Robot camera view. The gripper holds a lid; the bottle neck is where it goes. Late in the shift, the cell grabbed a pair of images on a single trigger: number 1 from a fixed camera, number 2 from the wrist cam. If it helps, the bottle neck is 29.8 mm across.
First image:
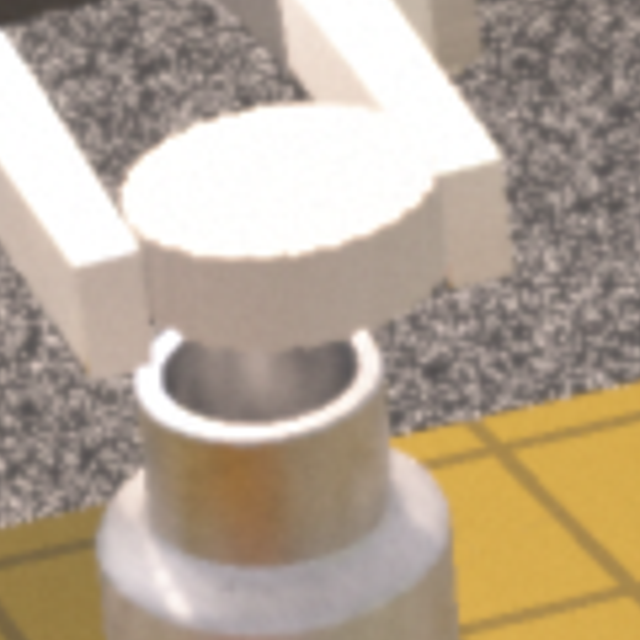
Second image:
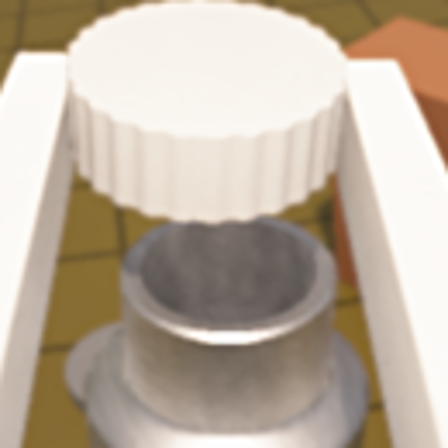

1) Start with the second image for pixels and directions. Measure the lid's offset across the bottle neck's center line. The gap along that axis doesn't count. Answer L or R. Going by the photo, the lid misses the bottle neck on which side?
L
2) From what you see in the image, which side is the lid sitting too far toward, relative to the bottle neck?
The left
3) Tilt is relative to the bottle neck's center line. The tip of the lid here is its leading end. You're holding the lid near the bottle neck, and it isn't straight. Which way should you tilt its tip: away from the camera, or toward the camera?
toward
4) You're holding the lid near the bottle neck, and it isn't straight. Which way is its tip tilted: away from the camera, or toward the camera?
away
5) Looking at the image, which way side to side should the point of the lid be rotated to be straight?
Right
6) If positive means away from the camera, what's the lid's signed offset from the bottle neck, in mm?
+7.1 mm
